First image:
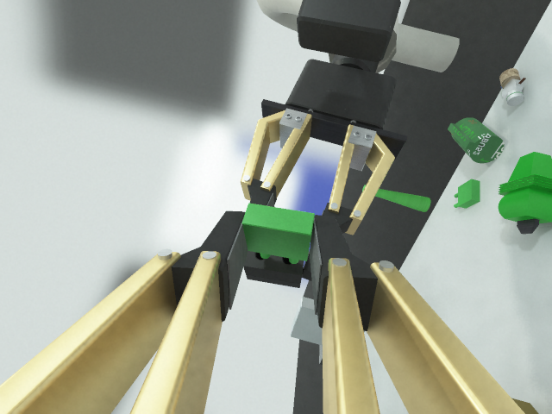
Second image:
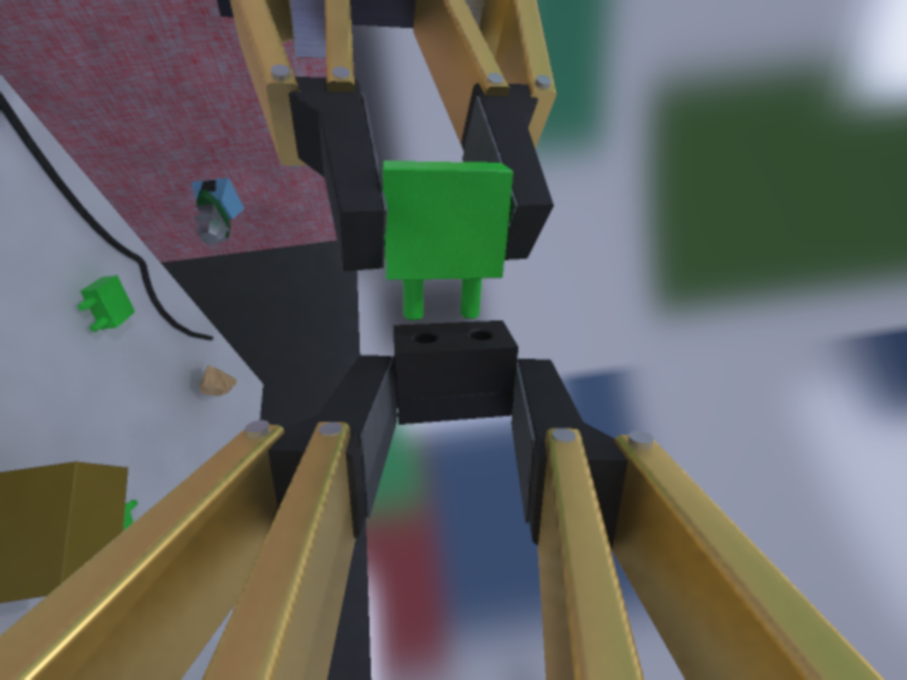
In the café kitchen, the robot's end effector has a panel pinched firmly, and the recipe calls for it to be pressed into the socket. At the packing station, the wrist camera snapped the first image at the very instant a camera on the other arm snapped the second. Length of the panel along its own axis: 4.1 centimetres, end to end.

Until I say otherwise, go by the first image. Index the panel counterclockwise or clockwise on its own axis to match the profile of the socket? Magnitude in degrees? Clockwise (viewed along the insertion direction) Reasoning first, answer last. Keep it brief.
Across its tip, its midline runs from [260, 253] to [298, 260]
Matched to the socket, that would run from [260, 254] to [298, 260]
So it's rolled about 1° clockwise
Answer: 1 deg counterclockwise
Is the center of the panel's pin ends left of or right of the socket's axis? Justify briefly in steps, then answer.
Tip at [279, 257], socket at [275, 256]
Gap along the axis ≈ 5.3 mm
Pushed straight in, it lands at [279, 260]
Its miss has a component of 4.5 px right
Scale that way ≈ 1.74 px/mm
Offset = 4.5 / 1.74 = 2.6 mm
Answer: right
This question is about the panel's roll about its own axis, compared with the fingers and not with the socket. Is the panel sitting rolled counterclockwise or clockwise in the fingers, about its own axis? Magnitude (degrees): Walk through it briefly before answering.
Across its tip, its midline runs from [260, 253] to [298, 260]
Square in the fingers, that would run from [260, 256] to [299, 258]
So it's rolled about 8° clockwise
Answer: 8 deg clockwise
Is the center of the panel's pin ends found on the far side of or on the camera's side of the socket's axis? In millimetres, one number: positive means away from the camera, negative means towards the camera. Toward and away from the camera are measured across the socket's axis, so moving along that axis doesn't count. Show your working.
The first image: tip at [279, 257], socket at [275, 256]
The second image: tip at [441, 316], socket at [453, 335]
Let g be the gap along the axis, d the offset away from the first image's camera, and s the offset to the right in the first image
s ≈ 2.6 mm
In the first image it looks -0.6 mm out along the axis: 0.39 g + 0.92 d - 0.02 s = -0.6
In the second image it looks 5.5 mm out along the axis: 0.89 g - 0.42 d - 0.17 s = 5.5
Solving: g = 5.3 mm, d = -2.9 mm
Answer: -2.9
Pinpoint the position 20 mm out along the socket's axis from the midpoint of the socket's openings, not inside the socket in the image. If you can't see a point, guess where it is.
[274, 241]
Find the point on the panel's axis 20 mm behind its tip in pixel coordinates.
[279, 240]
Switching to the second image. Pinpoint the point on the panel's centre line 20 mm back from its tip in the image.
[443, 248]
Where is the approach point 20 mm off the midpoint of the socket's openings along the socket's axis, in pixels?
[455, 268]
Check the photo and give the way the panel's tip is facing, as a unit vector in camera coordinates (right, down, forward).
[-0.04, 0.87, 0.49]
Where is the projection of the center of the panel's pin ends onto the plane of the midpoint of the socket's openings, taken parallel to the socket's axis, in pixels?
[441, 332]
